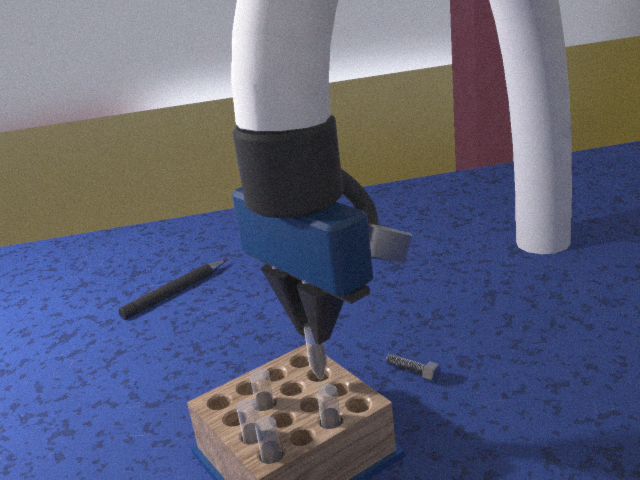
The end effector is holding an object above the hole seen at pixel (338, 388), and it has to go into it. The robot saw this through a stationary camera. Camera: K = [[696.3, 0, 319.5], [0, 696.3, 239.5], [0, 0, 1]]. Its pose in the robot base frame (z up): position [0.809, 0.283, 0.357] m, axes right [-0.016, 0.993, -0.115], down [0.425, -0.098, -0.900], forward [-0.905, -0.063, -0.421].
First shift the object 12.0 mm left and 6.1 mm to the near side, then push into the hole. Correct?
Not yet. That move goes the wrong way. Move the object 12.0 mm right and 6.1 mm to the near side. Then guide it straight in.
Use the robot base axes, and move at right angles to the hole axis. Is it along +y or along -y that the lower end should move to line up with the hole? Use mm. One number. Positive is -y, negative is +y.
-12.5
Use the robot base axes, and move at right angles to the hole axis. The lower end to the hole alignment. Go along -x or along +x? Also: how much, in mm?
5.0 mm +x
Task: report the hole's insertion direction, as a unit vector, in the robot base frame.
[0.00, 0.00, -1.00]
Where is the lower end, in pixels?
(320, 378)
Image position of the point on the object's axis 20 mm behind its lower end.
(317, 355)
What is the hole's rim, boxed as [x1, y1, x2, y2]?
[327, 381, 349, 395]
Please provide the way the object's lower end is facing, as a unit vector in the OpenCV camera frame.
[0.11, 0.90, 0.42]
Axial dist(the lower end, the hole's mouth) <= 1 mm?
no
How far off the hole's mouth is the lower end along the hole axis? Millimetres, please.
6.9 mm
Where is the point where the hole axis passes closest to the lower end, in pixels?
(337, 380)
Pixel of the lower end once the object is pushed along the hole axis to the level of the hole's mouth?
(321, 385)
